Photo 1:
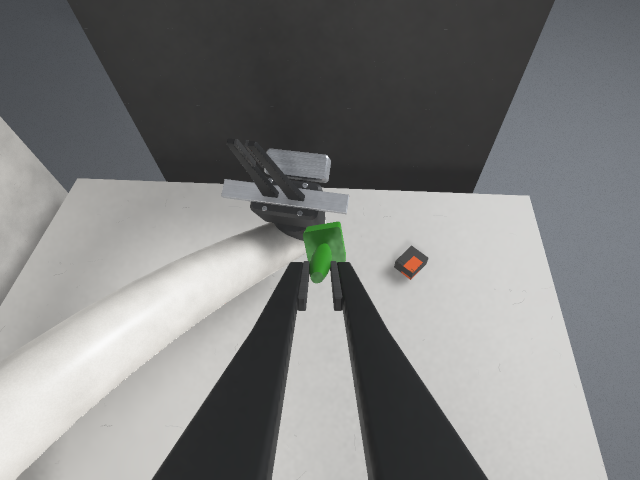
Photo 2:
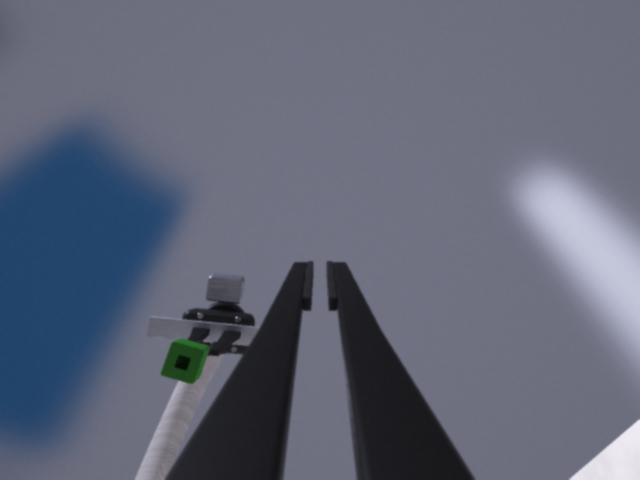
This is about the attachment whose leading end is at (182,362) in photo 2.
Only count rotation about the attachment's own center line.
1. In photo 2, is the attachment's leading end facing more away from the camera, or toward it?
toward

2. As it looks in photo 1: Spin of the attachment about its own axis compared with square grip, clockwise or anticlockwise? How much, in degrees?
anticlockwise, 10.5°

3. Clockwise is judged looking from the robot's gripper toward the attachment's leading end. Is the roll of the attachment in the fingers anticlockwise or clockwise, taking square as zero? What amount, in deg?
anticlockwise, 10.5°

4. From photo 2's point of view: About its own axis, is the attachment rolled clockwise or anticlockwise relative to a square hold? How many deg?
clockwise, 10.5°

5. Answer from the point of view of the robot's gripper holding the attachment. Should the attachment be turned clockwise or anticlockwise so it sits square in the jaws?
clockwise
